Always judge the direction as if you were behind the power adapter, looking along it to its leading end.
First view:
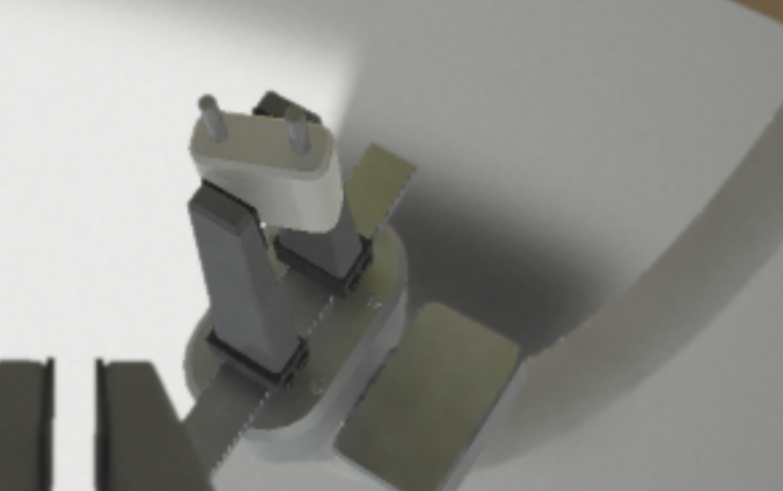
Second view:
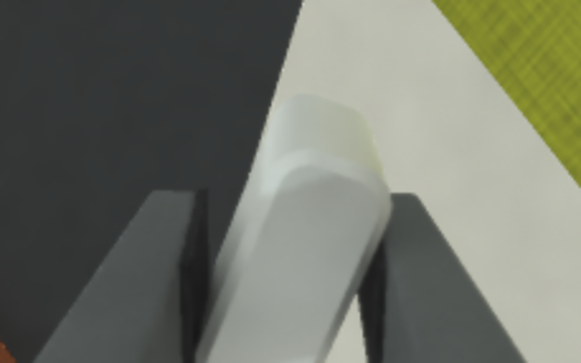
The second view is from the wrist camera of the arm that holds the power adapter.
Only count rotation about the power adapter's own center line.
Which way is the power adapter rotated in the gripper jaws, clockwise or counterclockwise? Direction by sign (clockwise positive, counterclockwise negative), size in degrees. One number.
21
